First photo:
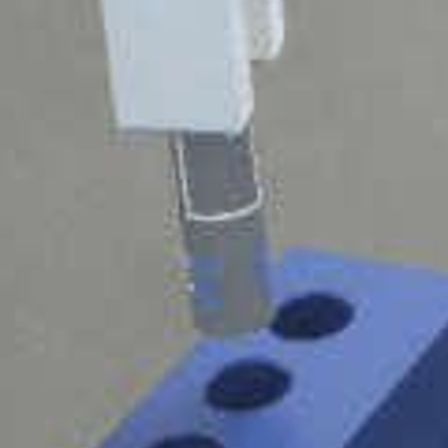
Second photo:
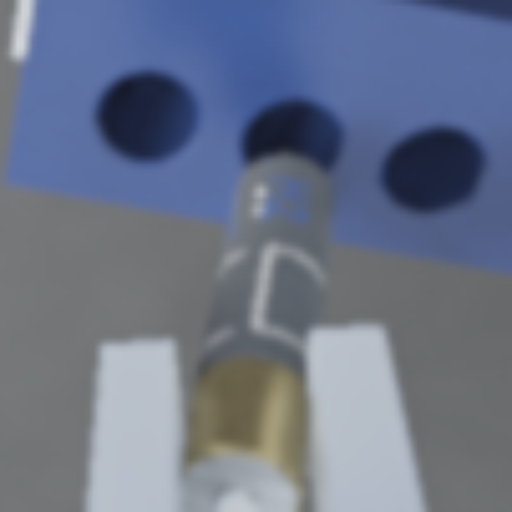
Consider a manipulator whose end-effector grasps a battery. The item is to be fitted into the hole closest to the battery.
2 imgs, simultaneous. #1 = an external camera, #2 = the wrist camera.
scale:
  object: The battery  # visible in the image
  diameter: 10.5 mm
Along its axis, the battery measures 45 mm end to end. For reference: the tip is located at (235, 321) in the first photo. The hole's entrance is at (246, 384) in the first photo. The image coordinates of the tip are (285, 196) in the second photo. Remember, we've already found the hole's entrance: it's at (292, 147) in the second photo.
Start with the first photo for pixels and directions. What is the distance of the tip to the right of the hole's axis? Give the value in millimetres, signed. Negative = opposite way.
-0.1
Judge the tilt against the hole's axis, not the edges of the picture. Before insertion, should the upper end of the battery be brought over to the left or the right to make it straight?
left
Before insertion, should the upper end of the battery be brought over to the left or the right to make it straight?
left
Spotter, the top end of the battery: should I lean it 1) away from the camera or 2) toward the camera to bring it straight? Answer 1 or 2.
2
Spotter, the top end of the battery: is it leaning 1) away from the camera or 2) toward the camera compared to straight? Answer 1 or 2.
1
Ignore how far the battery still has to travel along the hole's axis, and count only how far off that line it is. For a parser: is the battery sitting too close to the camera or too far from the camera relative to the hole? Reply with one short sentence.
It is too far from the camera.
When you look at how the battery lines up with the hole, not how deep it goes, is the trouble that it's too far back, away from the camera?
Yes
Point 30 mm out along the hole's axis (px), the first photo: (211, 187)
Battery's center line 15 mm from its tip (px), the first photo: (221, 214)
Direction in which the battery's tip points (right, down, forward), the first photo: [0.06, 0.92, 0.38]
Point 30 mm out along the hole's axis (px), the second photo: (315, 312)
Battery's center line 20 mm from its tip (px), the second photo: (266, 312)
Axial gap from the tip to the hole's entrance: 8.9 mm
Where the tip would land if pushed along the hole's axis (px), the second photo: (279, 152)
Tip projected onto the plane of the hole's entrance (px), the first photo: (245, 377)
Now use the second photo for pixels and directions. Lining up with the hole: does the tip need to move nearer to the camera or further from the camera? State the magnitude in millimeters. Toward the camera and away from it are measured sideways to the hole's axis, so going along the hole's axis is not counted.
0.4 mm nearer
